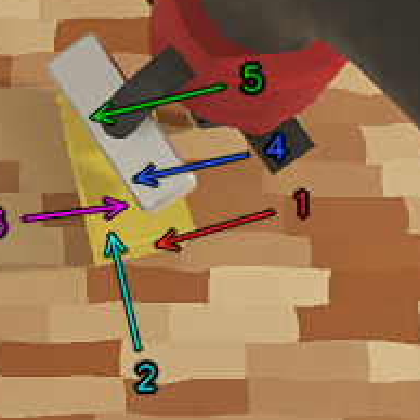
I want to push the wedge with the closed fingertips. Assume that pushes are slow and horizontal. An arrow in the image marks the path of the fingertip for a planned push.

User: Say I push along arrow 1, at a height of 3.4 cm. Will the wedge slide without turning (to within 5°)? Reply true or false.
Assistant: false
